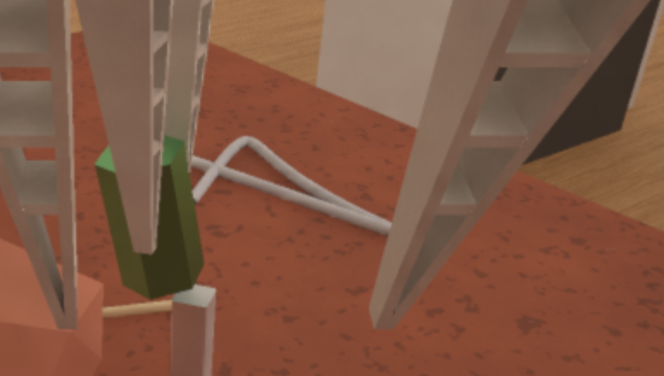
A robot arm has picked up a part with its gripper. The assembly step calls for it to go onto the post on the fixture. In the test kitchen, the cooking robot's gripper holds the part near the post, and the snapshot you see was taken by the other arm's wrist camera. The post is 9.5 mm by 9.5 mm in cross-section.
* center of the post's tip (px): (193, 294)
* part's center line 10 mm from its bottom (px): (157, 243)
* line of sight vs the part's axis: 56 degrees
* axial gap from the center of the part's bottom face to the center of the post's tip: 4 mm
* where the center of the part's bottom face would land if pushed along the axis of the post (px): (163, 290)
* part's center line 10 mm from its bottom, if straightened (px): (164, 241)
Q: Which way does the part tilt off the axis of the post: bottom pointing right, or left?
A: right
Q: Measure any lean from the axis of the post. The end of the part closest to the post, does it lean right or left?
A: It leans right.
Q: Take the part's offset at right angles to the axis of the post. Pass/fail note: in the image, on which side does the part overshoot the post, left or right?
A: Left
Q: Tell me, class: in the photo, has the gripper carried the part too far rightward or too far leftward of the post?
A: It has carried it too far leftward.
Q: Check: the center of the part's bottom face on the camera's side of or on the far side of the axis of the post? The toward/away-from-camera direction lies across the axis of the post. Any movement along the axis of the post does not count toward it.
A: far side
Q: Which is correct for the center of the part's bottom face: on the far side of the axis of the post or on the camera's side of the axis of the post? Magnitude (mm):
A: far side, 2 mm
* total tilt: 11 degrees
